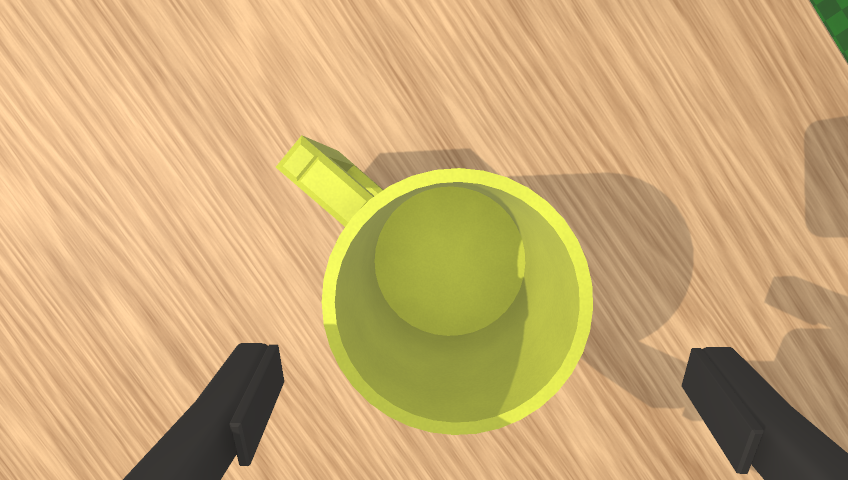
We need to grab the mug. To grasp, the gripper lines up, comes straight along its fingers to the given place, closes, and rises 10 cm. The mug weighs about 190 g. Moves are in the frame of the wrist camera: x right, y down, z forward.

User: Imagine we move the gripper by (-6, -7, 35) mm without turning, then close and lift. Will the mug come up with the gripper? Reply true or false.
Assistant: true
